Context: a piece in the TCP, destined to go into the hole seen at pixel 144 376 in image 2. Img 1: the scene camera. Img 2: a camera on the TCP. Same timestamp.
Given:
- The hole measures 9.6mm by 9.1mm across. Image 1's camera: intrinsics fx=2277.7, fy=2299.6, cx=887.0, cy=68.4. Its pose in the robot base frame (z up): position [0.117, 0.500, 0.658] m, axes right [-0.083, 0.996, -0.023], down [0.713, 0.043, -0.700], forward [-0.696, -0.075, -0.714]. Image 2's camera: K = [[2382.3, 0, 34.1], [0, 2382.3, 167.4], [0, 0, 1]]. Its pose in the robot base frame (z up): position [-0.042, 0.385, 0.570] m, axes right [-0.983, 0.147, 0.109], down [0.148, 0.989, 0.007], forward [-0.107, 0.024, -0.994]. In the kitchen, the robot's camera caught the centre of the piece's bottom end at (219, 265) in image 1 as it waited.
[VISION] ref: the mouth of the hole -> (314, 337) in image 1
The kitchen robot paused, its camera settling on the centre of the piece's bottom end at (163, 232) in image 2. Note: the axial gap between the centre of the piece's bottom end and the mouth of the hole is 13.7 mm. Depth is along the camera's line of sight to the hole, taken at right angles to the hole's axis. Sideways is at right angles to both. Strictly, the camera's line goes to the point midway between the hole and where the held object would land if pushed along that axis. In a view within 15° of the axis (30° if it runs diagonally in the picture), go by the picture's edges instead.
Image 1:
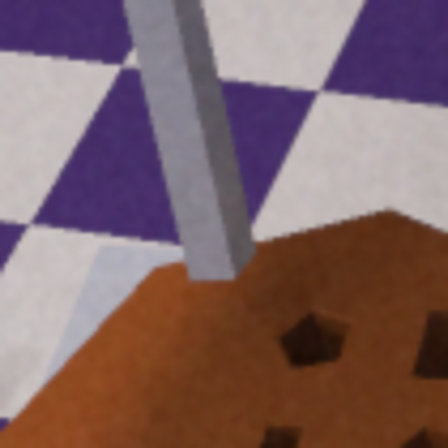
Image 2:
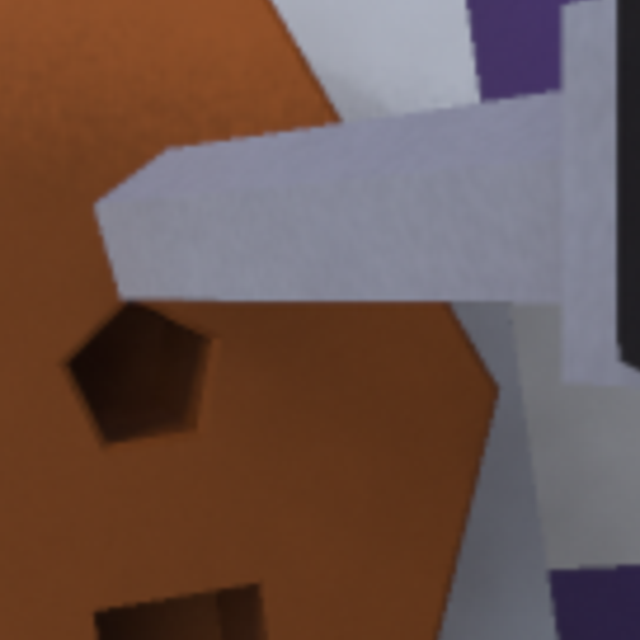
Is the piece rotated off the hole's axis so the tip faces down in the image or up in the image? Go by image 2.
Down
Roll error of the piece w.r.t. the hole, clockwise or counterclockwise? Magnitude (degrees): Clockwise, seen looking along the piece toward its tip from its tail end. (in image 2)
Clockwise, 10°
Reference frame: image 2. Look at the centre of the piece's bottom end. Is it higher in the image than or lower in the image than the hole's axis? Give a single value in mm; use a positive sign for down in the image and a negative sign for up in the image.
-10
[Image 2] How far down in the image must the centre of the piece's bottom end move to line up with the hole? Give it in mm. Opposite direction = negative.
10
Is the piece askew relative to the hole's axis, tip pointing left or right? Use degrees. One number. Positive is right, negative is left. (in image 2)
-13
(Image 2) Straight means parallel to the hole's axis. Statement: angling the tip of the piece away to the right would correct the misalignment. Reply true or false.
true
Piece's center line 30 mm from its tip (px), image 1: (174, 68)
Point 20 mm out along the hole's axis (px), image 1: (282, 240)
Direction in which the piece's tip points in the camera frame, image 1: [0.03, 0.84, 0.54]
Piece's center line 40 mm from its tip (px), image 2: (512, 210)
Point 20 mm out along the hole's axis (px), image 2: (198, 409)
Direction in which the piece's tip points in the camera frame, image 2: [-0.33, 0.05, 0.94]
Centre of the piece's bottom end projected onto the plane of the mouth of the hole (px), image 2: (128, 225)
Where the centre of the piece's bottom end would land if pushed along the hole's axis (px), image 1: (243, 331)
